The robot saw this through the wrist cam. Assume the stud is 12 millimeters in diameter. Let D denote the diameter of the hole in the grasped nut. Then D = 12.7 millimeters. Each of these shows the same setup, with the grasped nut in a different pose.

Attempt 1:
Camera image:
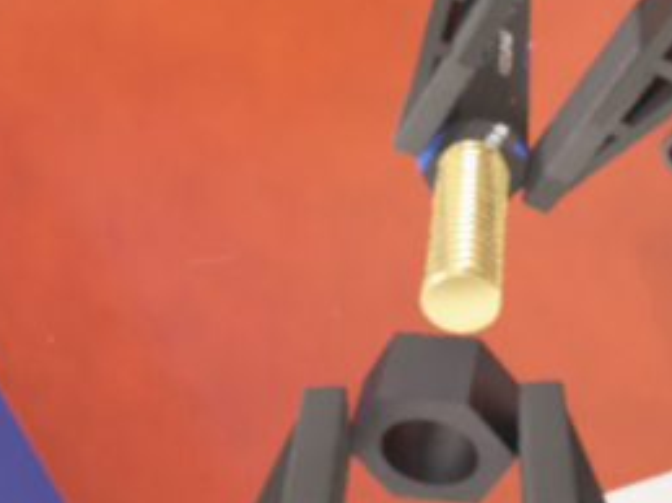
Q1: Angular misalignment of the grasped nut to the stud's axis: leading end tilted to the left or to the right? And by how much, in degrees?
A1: right, 5.5 degrees
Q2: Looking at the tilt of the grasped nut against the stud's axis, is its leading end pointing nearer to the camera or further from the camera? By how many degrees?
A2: nearer, 3.8 degrees
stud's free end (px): (460, 303)

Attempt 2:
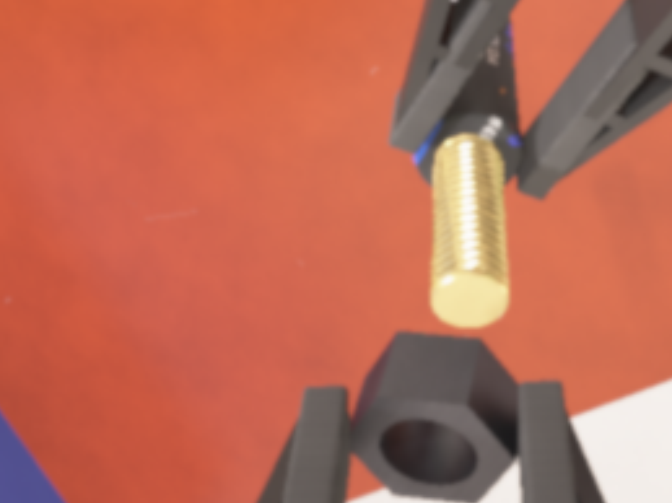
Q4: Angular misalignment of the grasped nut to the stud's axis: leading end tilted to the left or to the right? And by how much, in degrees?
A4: right, 11.0 degrees
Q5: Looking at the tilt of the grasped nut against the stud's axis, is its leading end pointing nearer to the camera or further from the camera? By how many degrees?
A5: further, 0.3 degrees
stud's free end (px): (470, 301)

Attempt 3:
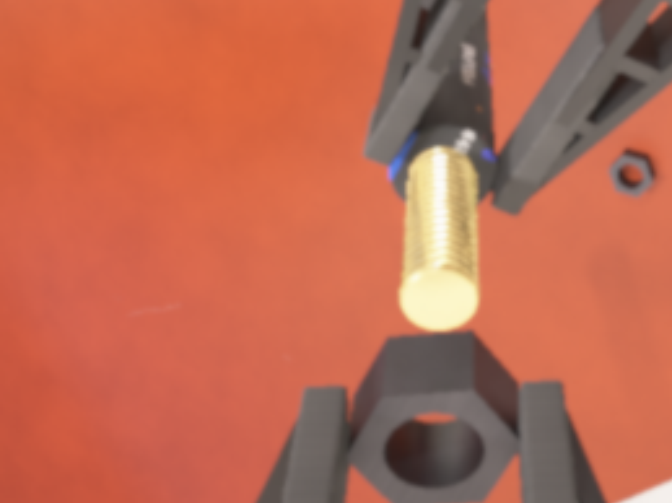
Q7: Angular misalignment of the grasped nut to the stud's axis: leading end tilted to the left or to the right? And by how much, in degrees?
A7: 0.0 degrees
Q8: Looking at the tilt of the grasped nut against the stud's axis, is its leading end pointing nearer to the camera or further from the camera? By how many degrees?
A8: 0.0 degrees
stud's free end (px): (439, 300)

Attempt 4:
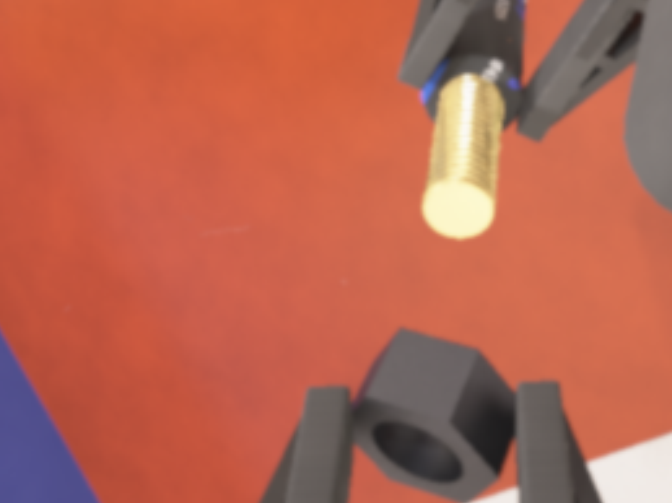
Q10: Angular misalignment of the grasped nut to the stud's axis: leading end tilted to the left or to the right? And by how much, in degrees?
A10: right, 16.6 degrees
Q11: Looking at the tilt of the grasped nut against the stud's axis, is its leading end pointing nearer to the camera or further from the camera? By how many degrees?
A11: nearer, 12.5 degrees
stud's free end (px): (458, 210)

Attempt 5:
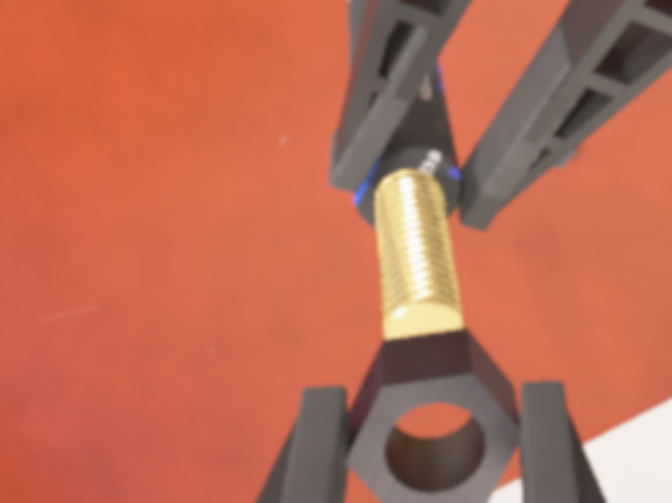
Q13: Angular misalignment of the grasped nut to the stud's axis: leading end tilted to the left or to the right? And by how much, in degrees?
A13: right, 1.7 degrees
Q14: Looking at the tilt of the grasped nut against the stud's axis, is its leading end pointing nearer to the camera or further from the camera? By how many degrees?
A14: further, 12.9 degrees
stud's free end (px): (424, 333)

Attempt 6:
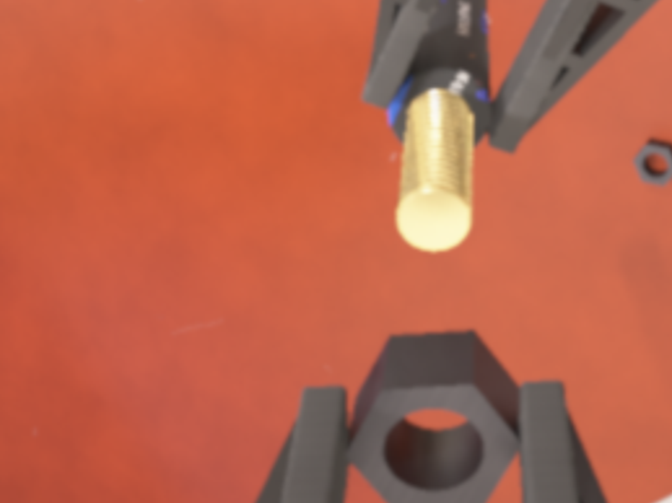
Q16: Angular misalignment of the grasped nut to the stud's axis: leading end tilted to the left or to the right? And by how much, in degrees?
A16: right, 1.1 degrees
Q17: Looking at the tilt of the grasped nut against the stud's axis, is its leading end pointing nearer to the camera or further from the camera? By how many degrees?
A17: further, 2.8 degrees
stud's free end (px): (434, 220)
